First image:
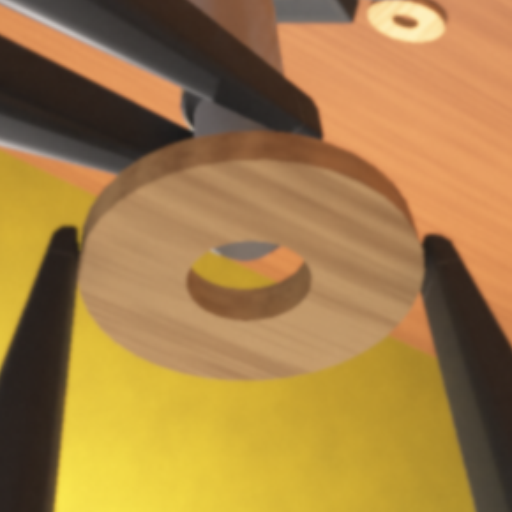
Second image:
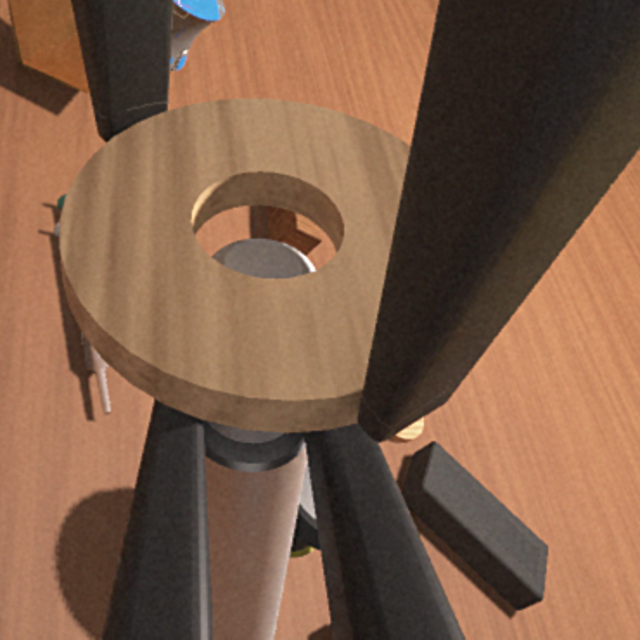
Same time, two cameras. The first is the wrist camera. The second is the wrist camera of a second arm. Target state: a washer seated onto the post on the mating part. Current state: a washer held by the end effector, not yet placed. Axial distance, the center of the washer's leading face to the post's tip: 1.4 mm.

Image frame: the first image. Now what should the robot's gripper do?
It's lined up and straight, so guide it straight on.
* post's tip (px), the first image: (245, 240)
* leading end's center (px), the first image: (246, 250)
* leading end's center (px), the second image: (263, 255)
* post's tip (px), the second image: (262, 266)
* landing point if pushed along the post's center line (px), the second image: (262, 266)
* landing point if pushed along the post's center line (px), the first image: (245, 240)
